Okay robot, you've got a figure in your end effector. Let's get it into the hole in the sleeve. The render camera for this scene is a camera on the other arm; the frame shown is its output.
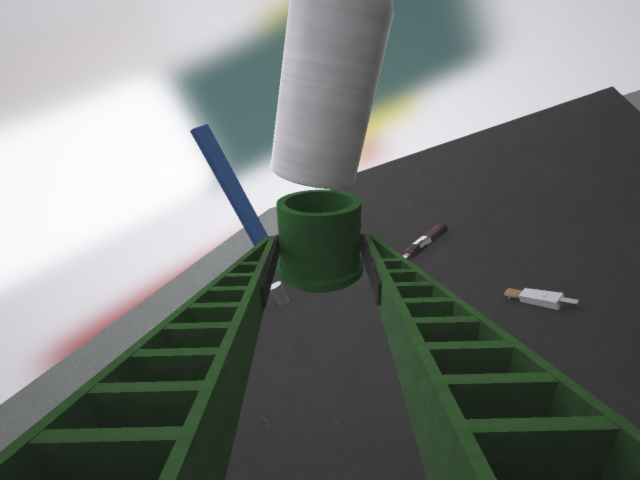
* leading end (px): [312, 174]
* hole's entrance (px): [318, 201]
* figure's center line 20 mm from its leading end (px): [326, 97]
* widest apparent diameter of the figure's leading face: 81 px
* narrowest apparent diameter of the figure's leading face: 22 px
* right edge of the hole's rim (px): [352, 200]
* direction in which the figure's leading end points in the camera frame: [-0.18, 0.88, 0.44]
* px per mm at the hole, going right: 2.8
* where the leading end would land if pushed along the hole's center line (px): [314, 226]
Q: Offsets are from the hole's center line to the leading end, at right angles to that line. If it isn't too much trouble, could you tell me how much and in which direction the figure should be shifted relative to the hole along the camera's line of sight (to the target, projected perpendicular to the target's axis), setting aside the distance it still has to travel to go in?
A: 23.9 mm away from the camera
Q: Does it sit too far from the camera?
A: No.
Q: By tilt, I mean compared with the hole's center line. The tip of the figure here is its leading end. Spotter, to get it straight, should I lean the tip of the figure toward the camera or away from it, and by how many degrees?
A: Toward the camera, 2.5°
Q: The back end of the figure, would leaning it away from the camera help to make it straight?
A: Yes
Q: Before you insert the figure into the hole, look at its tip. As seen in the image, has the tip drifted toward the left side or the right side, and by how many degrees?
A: The left side, 11.3 degrees
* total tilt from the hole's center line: 11.6 deg
